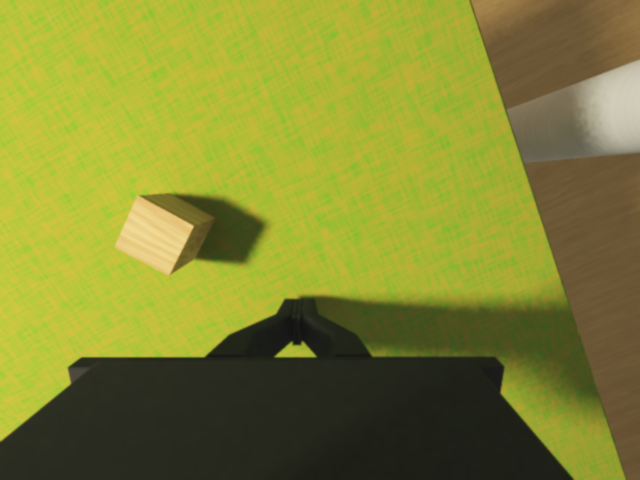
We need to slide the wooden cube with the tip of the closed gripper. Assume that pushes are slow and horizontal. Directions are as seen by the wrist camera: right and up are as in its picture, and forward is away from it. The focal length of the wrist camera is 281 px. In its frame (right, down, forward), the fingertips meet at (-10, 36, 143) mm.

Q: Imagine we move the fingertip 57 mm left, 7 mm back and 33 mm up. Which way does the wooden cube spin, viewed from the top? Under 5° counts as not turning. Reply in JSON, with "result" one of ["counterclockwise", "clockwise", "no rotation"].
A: {"result": "clockwise"}

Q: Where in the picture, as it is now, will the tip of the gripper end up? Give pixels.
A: (179, 247)

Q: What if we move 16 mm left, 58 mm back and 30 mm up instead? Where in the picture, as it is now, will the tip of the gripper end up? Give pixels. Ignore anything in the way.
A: (232, 261)

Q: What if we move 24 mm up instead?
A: (299, 263)

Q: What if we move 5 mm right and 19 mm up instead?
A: (308, 274)
